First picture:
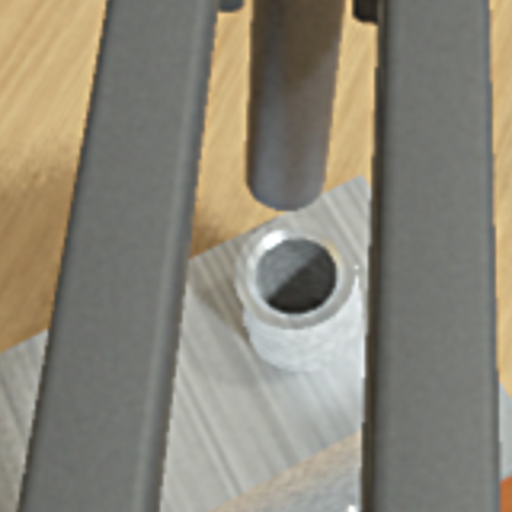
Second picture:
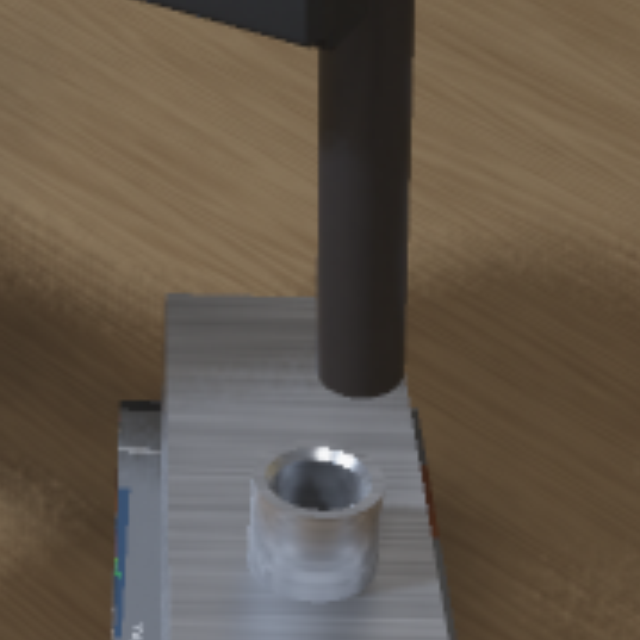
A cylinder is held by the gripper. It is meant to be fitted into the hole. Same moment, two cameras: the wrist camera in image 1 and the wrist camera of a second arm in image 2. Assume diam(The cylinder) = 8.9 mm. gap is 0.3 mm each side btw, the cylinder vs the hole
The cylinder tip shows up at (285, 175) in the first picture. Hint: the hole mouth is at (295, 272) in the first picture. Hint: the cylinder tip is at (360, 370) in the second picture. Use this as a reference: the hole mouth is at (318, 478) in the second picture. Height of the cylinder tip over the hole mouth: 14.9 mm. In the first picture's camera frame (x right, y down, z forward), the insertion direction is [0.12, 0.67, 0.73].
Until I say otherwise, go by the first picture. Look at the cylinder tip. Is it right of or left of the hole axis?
right
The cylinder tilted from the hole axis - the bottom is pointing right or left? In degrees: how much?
left, 8°
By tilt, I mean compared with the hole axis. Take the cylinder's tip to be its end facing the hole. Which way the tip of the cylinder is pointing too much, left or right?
It points too much to the left.
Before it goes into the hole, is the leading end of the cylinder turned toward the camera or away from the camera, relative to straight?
away
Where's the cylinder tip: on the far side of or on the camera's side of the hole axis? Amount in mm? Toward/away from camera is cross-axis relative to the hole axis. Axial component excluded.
far side, 3.6 mm
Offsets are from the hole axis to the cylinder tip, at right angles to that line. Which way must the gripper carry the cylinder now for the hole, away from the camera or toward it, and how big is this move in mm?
Toward the camera, 3.6 mm.
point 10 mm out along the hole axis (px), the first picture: (286, 228)
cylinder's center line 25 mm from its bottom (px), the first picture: (295, 42)
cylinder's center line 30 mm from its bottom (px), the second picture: (364, 126)
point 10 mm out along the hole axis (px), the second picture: (325, 399)
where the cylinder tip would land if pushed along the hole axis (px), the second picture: (350, 490)
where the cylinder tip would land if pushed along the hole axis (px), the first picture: (297, 242)
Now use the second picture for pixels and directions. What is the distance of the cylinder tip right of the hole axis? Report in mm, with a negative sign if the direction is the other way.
+3.4
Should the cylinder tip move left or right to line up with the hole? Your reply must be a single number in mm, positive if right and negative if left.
-3.4
